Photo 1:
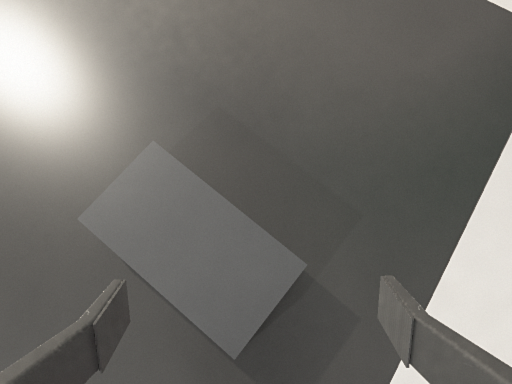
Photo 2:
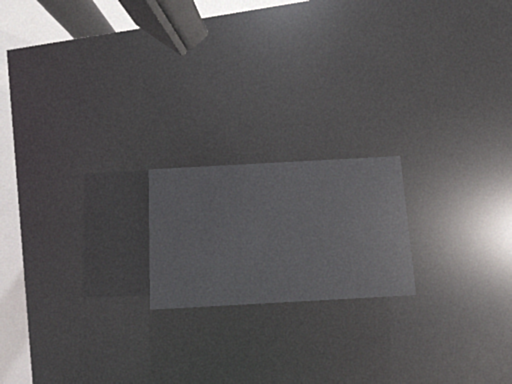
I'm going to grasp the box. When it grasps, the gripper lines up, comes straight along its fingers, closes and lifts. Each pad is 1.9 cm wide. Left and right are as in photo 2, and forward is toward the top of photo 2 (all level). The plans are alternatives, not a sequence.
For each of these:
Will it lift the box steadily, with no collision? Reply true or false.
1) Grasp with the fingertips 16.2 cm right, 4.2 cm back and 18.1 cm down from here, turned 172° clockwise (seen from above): false
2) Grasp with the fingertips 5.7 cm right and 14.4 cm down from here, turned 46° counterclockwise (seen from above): true
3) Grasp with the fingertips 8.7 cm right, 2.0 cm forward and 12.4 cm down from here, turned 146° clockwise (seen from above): false
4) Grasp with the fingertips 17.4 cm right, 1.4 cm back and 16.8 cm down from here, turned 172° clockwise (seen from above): false
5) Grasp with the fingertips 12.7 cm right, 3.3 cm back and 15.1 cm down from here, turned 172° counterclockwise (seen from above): false
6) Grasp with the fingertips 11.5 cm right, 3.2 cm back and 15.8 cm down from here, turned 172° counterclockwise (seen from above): false
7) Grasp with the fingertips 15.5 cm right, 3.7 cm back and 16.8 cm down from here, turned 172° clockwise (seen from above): false
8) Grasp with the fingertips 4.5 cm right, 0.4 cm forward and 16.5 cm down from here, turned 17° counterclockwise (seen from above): false
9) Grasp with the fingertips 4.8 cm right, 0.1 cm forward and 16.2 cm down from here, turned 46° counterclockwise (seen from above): true
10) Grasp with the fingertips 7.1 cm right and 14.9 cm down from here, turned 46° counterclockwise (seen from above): true
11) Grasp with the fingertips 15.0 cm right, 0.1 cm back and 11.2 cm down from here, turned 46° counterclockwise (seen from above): false
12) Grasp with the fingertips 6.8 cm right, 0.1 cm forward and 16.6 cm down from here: false
